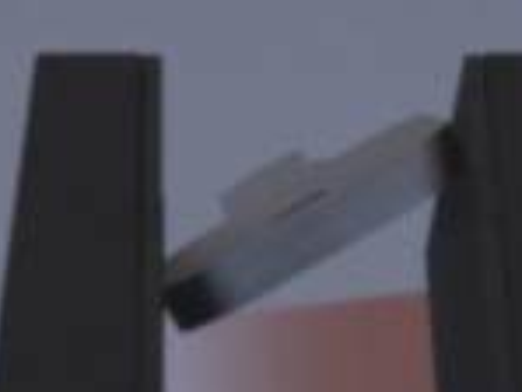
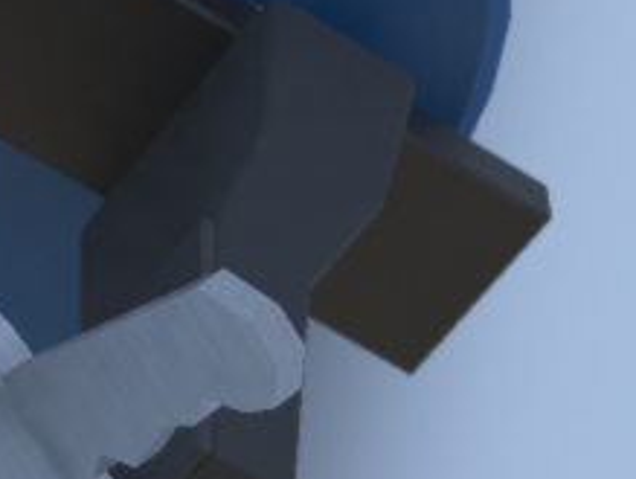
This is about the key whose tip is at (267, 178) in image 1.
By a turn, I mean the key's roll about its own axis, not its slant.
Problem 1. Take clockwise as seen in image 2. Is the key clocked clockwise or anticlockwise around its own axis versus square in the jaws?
clockwise

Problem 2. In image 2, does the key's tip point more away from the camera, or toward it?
toward

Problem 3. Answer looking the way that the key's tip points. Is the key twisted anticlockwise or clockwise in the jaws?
anticlockwise
